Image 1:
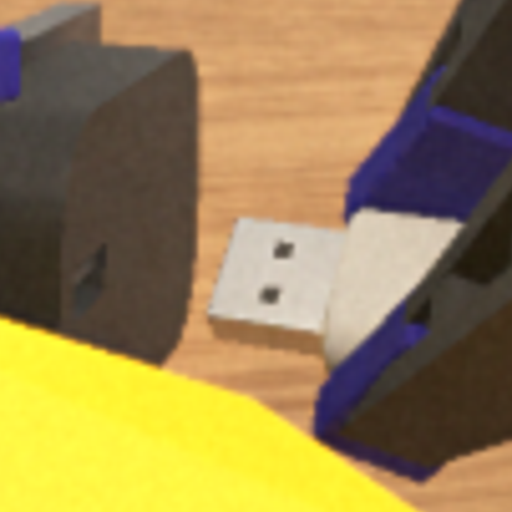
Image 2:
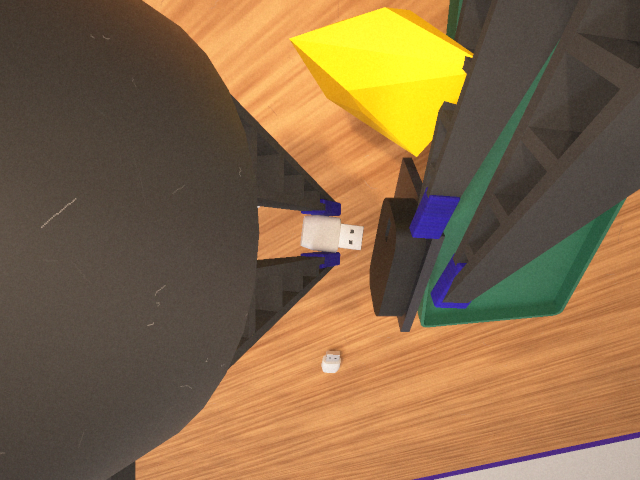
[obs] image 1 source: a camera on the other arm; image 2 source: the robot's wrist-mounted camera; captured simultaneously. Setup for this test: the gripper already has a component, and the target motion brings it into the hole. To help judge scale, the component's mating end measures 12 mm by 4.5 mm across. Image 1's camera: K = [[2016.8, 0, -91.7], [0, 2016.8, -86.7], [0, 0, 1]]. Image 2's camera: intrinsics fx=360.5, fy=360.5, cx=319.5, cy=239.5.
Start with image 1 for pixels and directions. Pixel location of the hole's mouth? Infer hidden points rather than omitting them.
(90, 281)

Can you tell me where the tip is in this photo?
(225, 277)

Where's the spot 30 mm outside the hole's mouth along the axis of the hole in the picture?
(399, 314)

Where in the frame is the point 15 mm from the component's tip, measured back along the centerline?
(374, 299)

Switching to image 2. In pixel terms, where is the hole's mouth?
(387, 230)

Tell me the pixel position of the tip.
(361, 238)

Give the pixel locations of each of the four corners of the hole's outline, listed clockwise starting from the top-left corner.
(389, 217), (390, 223), (386, 242), (384, 236)

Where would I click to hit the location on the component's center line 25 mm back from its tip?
(312, 232)

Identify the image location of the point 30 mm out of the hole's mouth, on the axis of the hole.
(327, 229)

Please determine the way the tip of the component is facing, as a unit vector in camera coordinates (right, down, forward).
[0.98, 0.12, 0.14]

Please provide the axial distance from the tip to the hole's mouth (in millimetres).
12.5 mm

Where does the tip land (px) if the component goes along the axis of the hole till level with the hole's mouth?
(386, 238)

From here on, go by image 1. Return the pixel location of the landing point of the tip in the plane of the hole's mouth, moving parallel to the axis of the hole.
(102, 265)

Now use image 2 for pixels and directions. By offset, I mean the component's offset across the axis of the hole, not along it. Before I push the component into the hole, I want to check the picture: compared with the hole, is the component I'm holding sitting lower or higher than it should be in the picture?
lower

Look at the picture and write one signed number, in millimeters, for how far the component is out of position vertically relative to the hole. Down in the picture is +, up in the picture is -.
+4.2 mm

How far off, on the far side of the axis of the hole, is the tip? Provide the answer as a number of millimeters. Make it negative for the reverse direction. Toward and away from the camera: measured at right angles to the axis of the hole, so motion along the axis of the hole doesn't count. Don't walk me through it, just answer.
3.2

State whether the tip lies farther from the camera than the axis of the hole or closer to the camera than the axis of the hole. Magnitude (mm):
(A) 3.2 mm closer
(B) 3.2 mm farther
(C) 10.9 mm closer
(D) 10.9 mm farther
B

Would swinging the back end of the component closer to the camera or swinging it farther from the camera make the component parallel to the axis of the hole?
farther

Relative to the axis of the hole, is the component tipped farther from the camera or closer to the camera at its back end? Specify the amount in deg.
closer, 5 degrees

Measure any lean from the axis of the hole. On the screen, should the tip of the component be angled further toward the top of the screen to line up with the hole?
Yes

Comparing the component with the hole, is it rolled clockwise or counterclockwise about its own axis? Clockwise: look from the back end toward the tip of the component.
counterclockwise

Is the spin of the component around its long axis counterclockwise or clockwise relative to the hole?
counterclockwise

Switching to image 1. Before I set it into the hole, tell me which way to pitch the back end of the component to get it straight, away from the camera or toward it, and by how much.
Away from the camera by 8°

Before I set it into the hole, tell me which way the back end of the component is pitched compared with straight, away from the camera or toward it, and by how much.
Toward the camera by 8°
